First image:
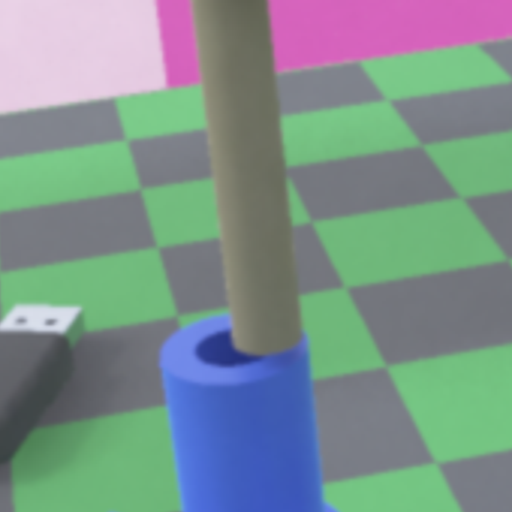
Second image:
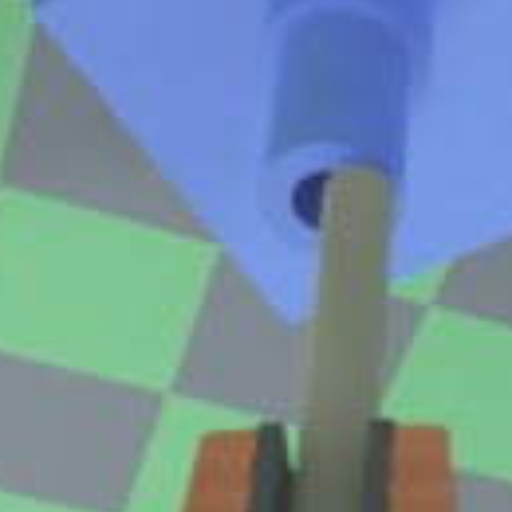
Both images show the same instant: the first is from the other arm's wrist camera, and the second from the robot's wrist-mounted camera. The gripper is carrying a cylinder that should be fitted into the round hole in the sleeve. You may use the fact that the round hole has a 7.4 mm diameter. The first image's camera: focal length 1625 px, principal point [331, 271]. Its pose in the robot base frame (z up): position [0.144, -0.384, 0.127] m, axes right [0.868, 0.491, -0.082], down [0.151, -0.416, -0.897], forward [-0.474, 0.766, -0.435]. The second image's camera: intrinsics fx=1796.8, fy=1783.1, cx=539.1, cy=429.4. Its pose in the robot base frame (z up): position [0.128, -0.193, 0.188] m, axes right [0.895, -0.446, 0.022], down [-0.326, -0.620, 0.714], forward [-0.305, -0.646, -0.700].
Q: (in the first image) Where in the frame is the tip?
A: [268, 337]
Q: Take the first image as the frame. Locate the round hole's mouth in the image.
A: [234, 347]
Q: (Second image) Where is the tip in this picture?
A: [359, 193]
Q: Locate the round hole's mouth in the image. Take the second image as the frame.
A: [330, 202]
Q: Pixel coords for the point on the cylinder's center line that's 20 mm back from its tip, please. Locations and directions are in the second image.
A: [347, 342]
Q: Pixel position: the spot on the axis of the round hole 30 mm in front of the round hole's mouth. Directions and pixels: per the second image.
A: [308, 434]
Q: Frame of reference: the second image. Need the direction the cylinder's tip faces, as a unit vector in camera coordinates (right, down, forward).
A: [-0.02, -0.71, 0.70]
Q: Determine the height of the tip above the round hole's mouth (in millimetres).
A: 1.4
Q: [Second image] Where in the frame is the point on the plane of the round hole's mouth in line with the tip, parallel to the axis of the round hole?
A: [360, 184]
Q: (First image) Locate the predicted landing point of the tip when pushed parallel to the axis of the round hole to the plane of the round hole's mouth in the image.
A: [269, 351]
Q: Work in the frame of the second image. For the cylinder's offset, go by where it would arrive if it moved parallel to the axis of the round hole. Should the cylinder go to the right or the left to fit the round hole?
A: It should go to the left.
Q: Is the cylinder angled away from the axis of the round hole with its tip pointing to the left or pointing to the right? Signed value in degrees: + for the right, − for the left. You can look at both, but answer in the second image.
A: 0
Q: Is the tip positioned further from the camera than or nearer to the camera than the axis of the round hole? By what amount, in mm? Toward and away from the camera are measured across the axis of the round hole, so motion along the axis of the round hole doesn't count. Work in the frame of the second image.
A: 2.4 mm nearer
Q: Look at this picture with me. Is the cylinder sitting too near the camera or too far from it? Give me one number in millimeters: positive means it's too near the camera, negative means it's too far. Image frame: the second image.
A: +2.4 mm
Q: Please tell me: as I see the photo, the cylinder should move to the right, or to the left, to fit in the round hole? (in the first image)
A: To the left
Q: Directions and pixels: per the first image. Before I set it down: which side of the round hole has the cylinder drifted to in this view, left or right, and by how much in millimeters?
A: Right, 3.2 millimeters
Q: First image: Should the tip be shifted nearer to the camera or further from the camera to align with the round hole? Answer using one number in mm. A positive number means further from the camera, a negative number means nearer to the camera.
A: 1.6
